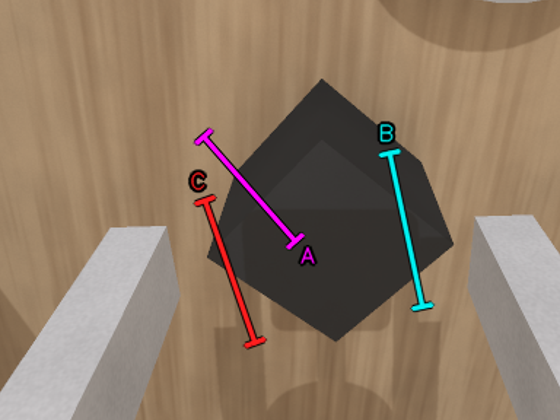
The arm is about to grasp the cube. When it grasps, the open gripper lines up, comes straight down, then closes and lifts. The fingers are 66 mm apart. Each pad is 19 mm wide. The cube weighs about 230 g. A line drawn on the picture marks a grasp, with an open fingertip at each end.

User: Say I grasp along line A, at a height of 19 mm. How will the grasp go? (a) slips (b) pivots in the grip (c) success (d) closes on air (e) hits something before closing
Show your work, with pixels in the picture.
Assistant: Open fingertips: (203, 136) and (295, 241)
Way in: a finger hits the cube at (322, 319).
Answer: e
